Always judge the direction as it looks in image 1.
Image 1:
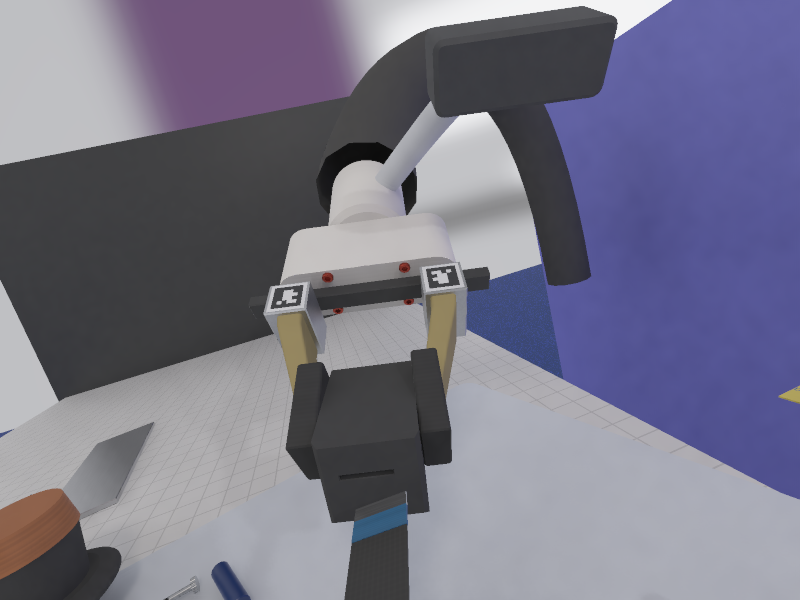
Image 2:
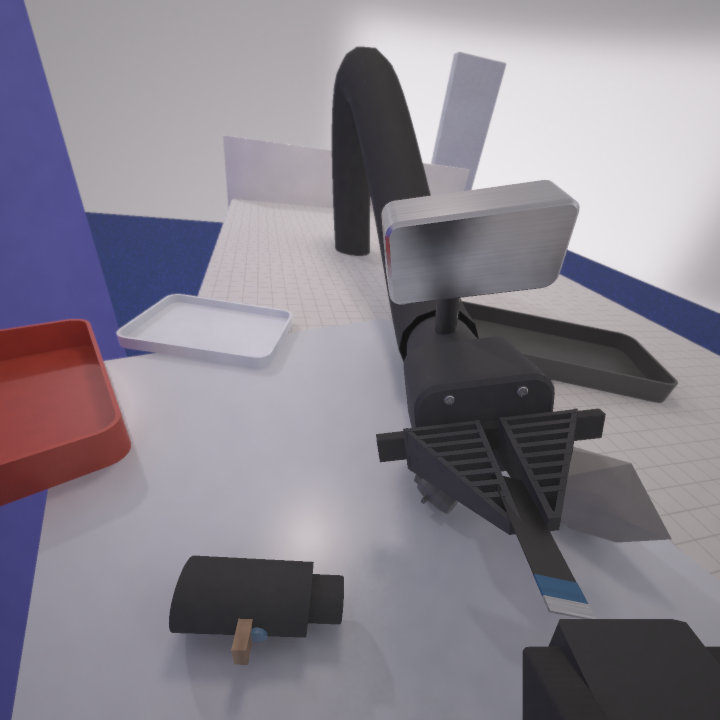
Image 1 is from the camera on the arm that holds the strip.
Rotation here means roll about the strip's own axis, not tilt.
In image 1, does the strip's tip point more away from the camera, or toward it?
Away
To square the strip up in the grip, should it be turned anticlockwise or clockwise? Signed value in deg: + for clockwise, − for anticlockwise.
26
